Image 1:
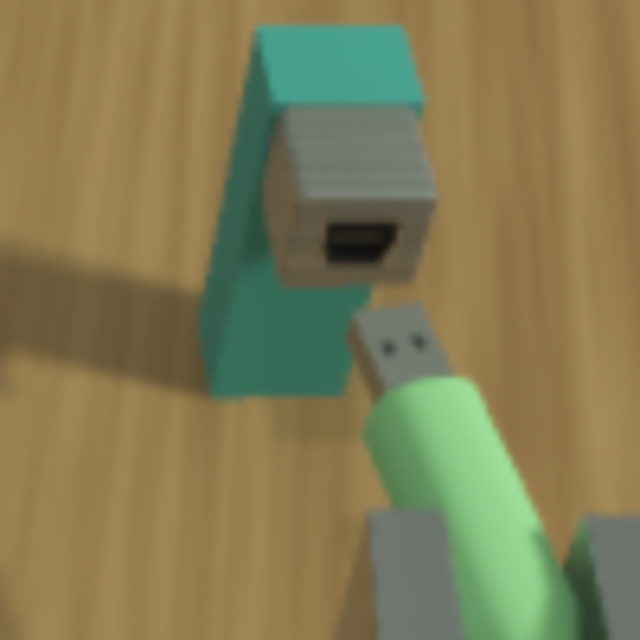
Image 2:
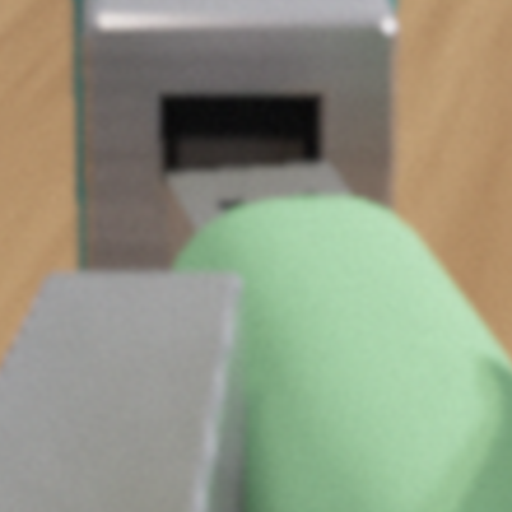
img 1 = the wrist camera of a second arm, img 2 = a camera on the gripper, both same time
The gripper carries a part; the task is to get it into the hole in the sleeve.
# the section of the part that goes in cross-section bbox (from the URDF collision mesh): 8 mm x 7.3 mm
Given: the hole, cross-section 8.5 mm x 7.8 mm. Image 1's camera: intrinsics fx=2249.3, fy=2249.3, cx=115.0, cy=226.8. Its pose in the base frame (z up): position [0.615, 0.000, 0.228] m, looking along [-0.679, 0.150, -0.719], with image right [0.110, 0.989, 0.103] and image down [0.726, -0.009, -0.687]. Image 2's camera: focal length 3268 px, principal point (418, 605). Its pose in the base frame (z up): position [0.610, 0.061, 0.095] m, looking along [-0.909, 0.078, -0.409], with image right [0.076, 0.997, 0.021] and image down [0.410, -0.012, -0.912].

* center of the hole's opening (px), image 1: (358, 243)
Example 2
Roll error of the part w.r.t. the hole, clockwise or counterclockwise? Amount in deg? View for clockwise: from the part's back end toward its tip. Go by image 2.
counterclockwise, 1 degree
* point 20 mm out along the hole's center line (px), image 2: (252, 289)
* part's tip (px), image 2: (248, 239)
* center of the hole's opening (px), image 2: (241, 165)
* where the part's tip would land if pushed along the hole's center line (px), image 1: (358, 242)
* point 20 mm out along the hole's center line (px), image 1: (392, 378)
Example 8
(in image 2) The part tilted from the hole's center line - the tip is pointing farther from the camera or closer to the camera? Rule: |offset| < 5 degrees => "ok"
ok
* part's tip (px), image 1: (380, 327)
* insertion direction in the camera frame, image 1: [-0.11, -0.73, 0.68]
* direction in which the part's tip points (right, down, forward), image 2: [-0.23, -0.41, 0.88]
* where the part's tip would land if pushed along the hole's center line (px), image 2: (241, 164)
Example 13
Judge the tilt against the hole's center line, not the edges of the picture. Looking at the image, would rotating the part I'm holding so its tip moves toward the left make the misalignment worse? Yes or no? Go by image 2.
Yes
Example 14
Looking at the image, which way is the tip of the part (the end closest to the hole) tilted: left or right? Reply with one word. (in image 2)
left
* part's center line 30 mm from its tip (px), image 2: (386, 470)
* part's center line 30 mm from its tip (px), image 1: (480, 548)
